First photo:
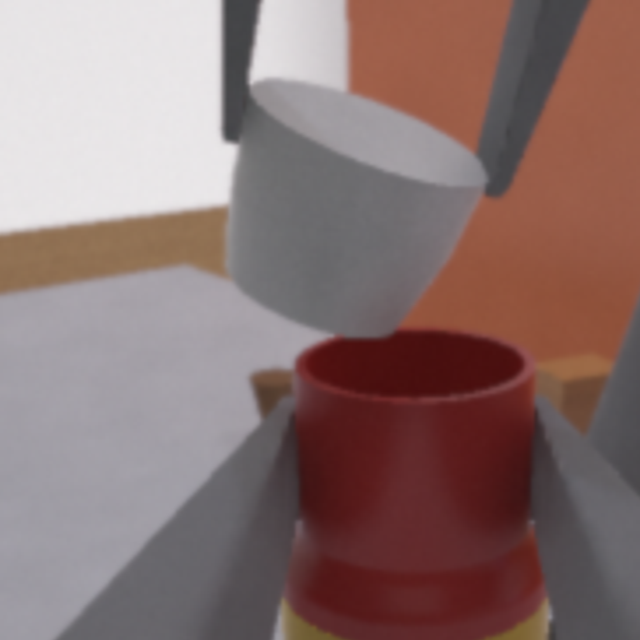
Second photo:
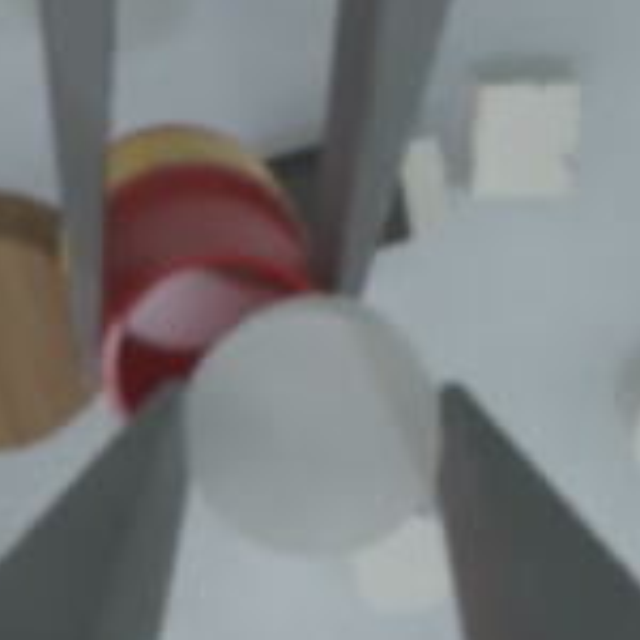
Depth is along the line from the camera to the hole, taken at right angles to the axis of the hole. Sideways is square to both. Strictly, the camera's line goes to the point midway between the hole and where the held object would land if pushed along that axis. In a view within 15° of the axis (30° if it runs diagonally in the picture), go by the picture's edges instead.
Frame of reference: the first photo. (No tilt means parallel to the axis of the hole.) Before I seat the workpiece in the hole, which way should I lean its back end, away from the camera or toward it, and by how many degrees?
Away from the camera, by 8 degrees.
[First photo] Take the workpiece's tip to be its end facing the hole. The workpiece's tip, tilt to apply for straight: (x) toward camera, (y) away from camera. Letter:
x
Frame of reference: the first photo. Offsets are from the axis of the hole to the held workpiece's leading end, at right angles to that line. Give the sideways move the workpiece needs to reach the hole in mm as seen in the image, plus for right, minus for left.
+14 mm
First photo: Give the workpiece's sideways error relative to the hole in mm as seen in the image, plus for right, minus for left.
-14 mm
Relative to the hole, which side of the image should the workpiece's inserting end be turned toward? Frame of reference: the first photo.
Right
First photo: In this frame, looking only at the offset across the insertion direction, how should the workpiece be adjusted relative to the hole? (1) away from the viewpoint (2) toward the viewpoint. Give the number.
1
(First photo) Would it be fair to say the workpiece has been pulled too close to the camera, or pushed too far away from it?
pulled
